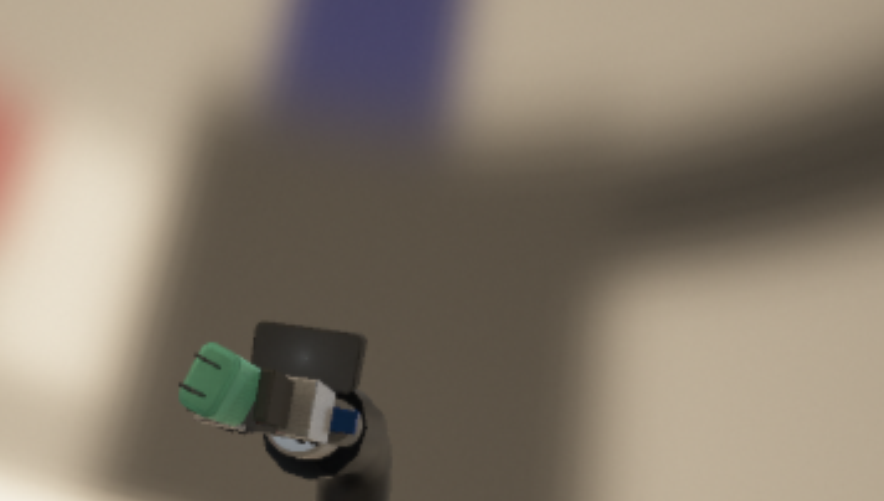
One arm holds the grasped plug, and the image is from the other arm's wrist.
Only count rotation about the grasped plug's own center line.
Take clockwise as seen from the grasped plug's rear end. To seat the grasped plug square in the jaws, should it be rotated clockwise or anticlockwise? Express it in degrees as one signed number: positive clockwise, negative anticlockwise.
20
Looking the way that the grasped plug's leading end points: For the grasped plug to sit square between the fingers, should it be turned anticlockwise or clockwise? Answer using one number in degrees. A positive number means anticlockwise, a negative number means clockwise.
-20
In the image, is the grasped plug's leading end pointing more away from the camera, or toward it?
Toward
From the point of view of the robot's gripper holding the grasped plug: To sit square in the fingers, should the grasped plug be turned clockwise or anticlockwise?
Clockwise
